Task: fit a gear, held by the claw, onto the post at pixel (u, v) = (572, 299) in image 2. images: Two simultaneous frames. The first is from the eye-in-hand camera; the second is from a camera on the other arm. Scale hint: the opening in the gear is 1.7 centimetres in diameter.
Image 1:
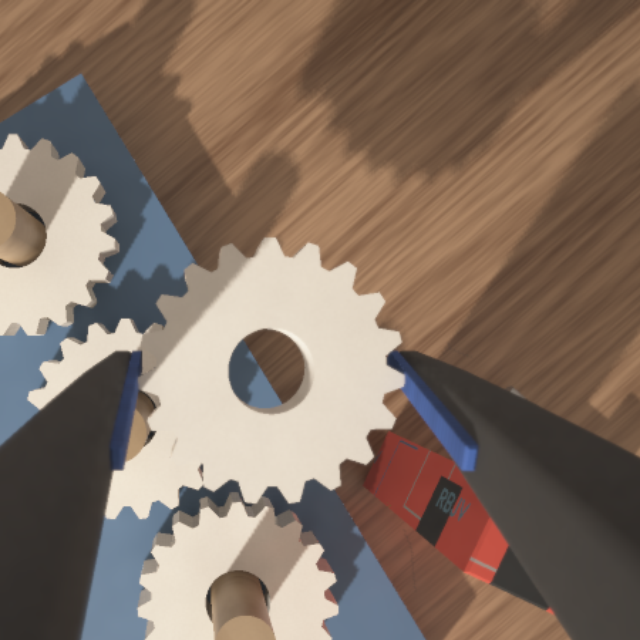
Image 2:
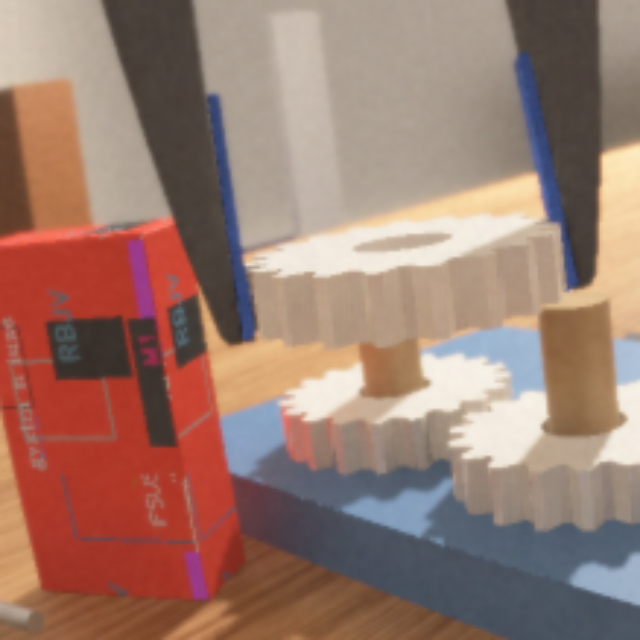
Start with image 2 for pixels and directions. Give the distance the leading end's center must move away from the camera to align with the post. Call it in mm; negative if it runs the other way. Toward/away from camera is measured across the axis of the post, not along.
21.5
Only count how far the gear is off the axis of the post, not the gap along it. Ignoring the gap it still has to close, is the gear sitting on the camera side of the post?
Yes
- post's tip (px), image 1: (115, 432)
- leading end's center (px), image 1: (264, 368)
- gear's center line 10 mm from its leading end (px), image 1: (270, 370)
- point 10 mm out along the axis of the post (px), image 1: (110, 439)
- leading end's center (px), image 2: (410, 307)
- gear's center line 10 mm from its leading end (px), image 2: (402, 248)
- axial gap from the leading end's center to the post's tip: 6.6 mm
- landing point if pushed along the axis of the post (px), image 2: (415, 345)
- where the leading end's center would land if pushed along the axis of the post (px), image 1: (261, 367)
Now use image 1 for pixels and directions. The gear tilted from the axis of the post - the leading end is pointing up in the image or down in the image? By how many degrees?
0.0°
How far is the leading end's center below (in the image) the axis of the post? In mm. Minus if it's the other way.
-14.7
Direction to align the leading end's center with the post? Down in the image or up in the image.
down
